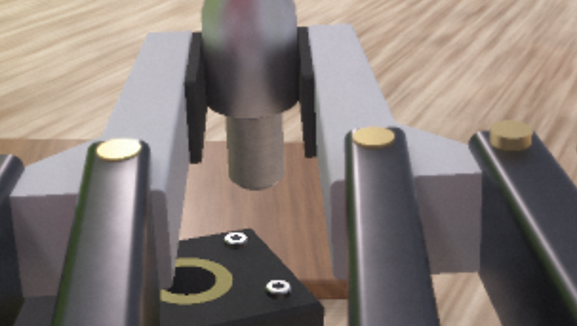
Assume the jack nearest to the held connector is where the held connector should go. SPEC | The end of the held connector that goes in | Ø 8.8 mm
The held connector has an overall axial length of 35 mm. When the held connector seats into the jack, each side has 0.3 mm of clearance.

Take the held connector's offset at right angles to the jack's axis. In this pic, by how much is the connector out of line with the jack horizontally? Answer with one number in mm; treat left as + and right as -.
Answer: -10.6 mm
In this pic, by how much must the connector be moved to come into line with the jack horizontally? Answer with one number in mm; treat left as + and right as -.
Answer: +10.6 mm
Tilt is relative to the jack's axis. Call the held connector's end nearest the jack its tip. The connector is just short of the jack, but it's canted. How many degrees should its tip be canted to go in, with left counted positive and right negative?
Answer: +5°
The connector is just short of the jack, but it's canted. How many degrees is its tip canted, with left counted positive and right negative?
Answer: -5°
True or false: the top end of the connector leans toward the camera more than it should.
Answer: True
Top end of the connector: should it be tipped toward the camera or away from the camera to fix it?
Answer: away
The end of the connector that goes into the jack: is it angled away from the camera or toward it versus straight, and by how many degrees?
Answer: Away from the camera, 4°
